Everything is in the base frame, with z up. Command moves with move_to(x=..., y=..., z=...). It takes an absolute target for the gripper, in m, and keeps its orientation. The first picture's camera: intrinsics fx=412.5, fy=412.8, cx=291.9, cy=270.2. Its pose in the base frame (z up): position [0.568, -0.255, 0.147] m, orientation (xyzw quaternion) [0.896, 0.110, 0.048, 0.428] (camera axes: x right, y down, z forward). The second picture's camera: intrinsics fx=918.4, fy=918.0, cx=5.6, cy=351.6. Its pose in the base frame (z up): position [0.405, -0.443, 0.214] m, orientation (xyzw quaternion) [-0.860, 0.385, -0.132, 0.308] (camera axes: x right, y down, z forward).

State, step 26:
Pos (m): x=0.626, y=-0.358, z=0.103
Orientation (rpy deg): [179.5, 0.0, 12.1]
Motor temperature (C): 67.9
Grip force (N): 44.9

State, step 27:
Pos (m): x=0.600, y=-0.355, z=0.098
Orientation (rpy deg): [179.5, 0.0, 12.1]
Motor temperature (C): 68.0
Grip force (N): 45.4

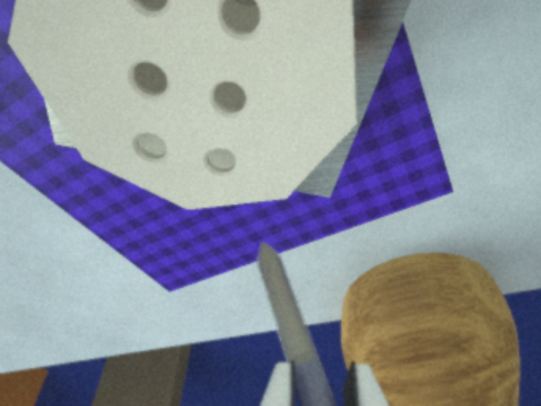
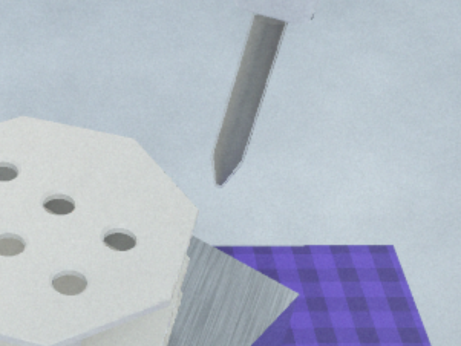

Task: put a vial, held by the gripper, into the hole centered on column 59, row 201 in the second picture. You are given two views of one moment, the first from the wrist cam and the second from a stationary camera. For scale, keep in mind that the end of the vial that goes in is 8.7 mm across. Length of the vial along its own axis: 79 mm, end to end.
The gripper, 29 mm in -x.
move_to(x=0.571, y=-0.355, z=0.098)

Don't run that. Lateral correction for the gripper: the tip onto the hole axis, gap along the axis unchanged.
move_to(x=0.582, y=-0.316, z=0.098)

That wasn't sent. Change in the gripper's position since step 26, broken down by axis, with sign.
x=-0.026, y=0.003, z=-0.005
